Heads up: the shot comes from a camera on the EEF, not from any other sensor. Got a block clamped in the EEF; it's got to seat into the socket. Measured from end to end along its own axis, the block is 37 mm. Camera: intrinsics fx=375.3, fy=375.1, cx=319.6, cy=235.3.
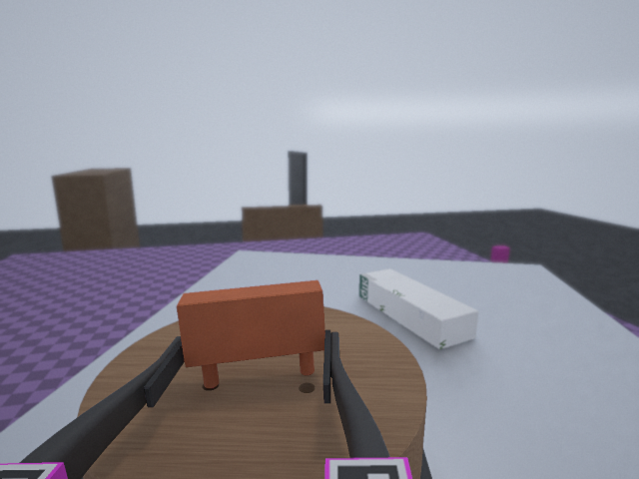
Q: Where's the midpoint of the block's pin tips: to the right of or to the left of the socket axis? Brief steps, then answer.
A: Lower end at x=260, y=378, socket at x=258, y=386
Gap along the axis ≈ 1.3 mm
Pushed straight in, it lands at x=260, y=381
Its miss has a component of 2.1 px to the right
Scale that way ≈ 2.58 px/mm
Offset = 2.1 / 2.58 = 0.8 mm
Final answer: Right

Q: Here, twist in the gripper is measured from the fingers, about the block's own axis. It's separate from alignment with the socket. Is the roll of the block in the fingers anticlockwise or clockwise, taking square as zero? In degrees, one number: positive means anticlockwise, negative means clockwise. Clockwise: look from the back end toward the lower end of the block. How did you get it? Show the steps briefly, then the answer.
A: Across its lower end, its midline runs from x=204, y=385 to x=314, y=371
Square in the fingers, that would run from x=206, y=379 to x=314, y=377
So it's rolled about 10° anticlockwise
Final answer: 10

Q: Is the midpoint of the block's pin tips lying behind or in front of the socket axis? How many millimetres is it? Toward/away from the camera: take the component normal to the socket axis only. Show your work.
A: Lower end at x=260, y=378, socket at x=258, y=386
Gap along the axis ≈ 1.3 mm
Pushed straight in, it lands at x=260, y=381
Its miss has a component of 5.1 px away from the viewer
Scale that way ≈ 1.56 px/mm
Offset = 5.1 / 1.56 = 3.3 mm
Final answer: 3.3 mm behind

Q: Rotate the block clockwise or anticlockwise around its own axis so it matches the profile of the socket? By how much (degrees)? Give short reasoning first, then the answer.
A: Across its lower end, its midline runs from x=204, y=385 to x=314, y=371
Matched to the socket, that would run from x=206, y=379 to x=314, y=377
So it's rolled about 10° anticlockwise
Final answer: 10 degrees clockwise

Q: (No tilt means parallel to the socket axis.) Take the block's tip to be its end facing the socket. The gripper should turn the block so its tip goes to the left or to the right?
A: So the tip goes to the left.

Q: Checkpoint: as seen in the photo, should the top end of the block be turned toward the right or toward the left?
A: right
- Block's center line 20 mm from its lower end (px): x=255, y=332
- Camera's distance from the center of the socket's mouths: 15.9 cm
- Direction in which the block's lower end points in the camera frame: [0.05, 0.97, 0.24]
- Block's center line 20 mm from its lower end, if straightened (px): x=258, y=332
